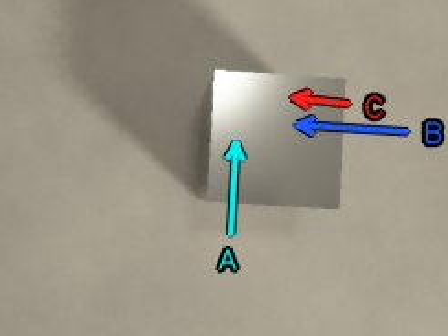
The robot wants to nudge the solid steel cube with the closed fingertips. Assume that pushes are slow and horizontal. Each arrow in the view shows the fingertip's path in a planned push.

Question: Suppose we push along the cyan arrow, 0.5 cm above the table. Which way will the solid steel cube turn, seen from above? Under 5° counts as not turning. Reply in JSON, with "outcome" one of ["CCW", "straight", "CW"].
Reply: {"outcome": "CW"}
